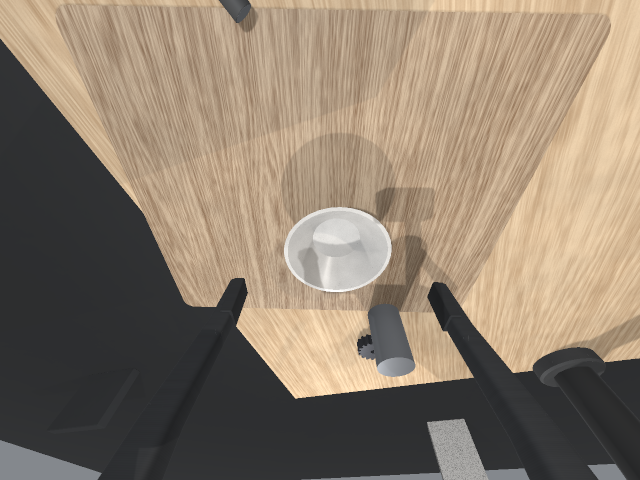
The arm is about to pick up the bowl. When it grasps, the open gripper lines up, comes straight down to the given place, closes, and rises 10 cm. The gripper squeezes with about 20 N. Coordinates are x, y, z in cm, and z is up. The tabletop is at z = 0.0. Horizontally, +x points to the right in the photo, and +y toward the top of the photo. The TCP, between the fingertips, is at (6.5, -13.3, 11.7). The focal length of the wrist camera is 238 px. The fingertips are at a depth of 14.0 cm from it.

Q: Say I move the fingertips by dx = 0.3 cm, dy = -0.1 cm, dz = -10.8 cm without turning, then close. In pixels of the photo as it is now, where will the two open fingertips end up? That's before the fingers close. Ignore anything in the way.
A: (280, 205) and (392, 207)

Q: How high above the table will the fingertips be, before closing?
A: 0.9 cm

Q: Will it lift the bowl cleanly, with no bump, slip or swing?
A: No

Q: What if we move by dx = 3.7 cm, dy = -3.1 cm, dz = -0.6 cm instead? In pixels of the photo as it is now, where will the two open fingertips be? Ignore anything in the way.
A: (310, 311) and (469, 315)

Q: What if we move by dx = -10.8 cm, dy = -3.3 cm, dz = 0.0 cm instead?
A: (97, 317) and (256, 321)

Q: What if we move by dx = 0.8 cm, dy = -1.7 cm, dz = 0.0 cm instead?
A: (263, 305) and (434, 309)

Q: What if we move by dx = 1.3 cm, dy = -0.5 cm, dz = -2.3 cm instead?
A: (275, 266) and (434, 269)

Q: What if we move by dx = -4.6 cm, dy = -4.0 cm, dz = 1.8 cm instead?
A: (177, 350) and (349, 355)

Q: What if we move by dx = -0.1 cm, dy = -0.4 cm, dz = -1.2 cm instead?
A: (250, 276) and (419, 280)

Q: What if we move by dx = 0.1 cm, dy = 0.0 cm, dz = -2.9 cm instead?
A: (259, 255) and (416, 258)

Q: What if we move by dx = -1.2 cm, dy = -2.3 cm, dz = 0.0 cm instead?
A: (235, 310) and (401, 314)
